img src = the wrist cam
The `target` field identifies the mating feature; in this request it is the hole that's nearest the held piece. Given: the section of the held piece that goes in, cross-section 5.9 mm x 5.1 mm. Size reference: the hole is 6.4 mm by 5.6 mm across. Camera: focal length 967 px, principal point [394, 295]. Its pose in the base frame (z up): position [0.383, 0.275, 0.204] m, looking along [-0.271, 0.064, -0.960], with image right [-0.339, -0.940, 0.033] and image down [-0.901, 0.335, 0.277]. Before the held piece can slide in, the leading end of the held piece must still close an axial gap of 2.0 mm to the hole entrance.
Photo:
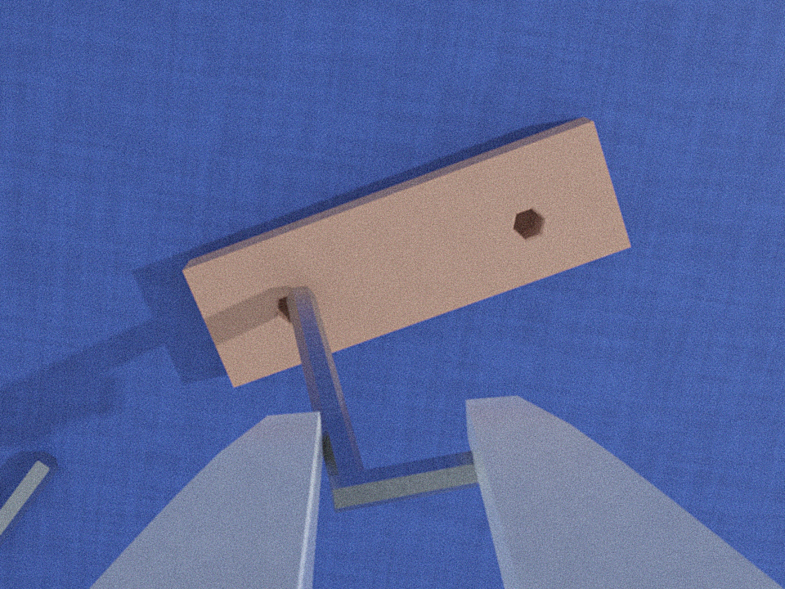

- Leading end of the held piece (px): [300, 296]
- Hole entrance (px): [290, 309]
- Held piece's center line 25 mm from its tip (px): [319, 370]
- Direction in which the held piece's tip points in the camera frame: [-0.22, -0.53, 0.82]
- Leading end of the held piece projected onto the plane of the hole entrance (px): [301, 293]
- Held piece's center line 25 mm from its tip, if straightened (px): [291, 335]

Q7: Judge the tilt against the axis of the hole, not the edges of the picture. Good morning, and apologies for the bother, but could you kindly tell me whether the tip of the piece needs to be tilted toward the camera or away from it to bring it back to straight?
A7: Away

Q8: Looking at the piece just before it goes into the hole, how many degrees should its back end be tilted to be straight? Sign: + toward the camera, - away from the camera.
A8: +13.8°

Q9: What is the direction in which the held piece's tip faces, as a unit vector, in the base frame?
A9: [0.33, 0.08, -0.94]

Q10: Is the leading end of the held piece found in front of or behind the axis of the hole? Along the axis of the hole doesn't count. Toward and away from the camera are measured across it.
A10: In front

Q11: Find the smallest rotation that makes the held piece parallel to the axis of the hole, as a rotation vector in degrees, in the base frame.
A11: [-5, 19, 0]

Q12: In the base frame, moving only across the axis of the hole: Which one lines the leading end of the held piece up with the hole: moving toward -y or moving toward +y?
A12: +y

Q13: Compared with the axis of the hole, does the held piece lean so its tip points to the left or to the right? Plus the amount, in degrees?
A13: 14.5° left

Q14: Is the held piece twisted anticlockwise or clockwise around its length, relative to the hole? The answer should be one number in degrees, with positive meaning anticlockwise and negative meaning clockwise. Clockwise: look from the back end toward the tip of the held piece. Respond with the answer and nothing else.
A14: -15.7

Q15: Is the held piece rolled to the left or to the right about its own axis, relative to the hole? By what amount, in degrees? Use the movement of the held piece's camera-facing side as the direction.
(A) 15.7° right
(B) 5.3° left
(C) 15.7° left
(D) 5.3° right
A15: A
